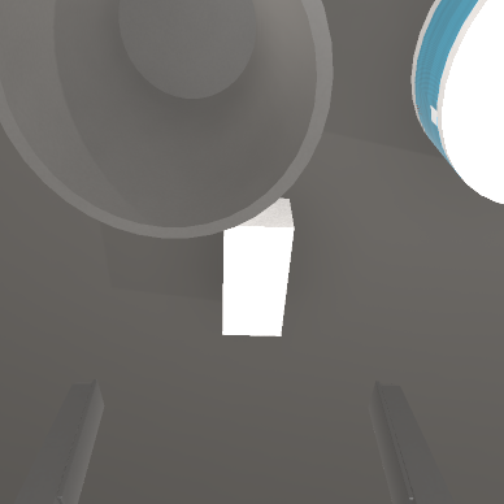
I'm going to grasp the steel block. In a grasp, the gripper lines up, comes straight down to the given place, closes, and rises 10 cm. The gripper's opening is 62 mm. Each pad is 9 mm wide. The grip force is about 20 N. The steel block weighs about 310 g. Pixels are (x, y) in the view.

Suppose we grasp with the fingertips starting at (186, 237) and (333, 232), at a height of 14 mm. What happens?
It's held firmly, and lifts cleanly.
